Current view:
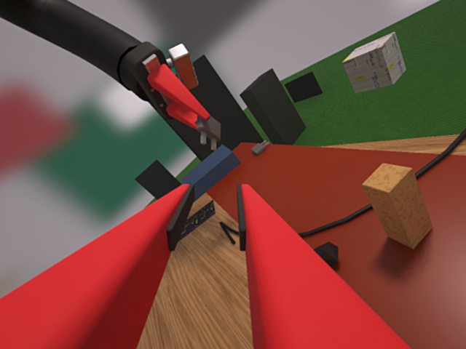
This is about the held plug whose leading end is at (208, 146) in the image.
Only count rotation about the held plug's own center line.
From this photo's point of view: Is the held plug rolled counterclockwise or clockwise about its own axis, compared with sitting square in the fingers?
Counterclockwise

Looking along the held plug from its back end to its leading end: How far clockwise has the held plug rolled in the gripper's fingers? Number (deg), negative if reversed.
29.5

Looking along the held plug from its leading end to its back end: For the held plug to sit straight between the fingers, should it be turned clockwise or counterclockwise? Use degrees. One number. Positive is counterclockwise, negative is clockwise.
-29.5

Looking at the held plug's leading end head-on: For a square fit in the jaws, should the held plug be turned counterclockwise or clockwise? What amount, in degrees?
29.5° clockwise
